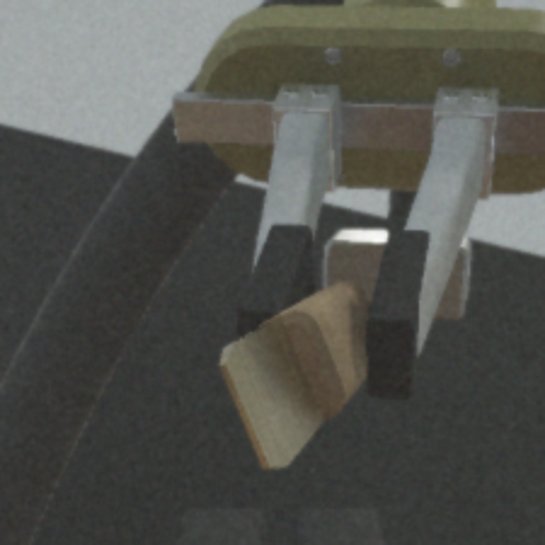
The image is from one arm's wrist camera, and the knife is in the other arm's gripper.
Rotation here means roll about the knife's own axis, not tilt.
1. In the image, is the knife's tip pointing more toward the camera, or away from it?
toward
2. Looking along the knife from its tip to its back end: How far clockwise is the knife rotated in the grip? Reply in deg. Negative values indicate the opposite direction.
-26
